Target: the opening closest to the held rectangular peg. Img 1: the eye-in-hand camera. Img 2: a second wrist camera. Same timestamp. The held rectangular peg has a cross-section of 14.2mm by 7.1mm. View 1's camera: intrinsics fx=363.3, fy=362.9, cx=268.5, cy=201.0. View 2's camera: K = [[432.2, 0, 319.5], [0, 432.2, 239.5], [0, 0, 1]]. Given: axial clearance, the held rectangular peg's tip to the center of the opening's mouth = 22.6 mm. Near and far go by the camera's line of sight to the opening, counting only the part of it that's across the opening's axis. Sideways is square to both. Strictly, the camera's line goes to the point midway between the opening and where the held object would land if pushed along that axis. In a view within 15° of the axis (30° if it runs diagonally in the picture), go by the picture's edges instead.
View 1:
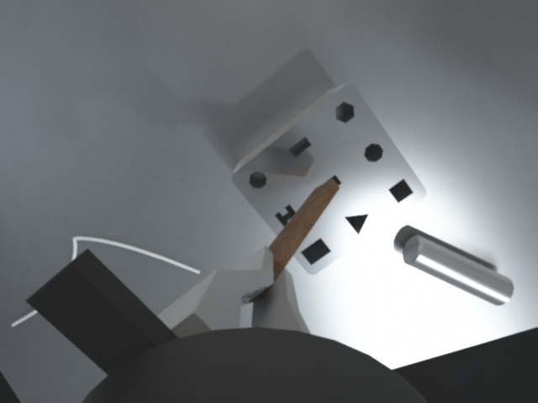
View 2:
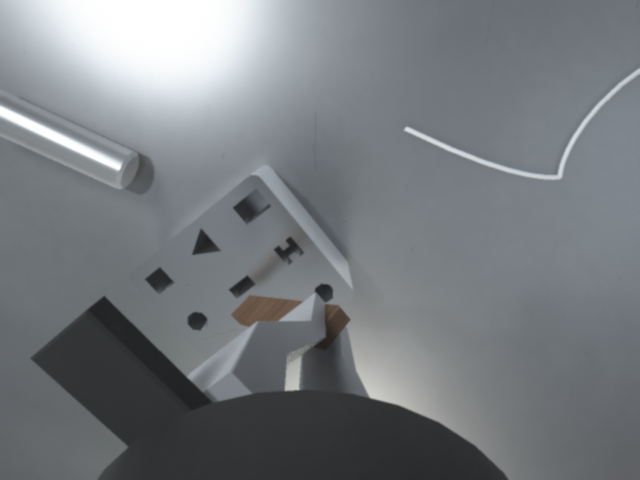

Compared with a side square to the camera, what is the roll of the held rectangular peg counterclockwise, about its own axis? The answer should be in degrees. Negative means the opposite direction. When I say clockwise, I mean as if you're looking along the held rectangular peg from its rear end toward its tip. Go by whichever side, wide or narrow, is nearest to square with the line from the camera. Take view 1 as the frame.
-21

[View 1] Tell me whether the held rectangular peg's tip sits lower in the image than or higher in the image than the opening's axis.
Higher

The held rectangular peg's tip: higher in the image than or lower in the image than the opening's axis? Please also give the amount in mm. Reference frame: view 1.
Higher, 3.9 mm

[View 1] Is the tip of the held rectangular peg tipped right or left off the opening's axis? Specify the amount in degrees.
Right, 28°

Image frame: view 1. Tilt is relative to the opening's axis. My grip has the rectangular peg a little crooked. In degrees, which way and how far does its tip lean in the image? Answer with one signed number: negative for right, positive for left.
-28°

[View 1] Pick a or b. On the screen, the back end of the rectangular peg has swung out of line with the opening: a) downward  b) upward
a
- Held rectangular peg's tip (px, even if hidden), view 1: x=327, y=187
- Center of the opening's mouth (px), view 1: x=329, y=185
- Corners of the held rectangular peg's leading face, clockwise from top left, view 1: x=316, y=188, x=332, y=179, x=338, y=187, x=322, y=195
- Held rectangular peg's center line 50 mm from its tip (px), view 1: x=291, y=235
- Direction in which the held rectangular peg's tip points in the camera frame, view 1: [0.47, -0.51, 0.72]
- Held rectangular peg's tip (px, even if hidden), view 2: x=244, y=309
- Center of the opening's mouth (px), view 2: x=242, y=287
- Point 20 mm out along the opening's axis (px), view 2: x=235, y=300
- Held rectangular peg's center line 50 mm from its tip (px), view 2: x=281, y=317
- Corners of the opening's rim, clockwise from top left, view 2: x=228, y=289, x=247, y=275, x=255, y=284, x=236, y=298
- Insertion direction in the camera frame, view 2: [0.00, -0.26, 0.97]
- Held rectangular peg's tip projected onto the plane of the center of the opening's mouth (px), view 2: x=251, y=293
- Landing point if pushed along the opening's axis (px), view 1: x=322, y=179
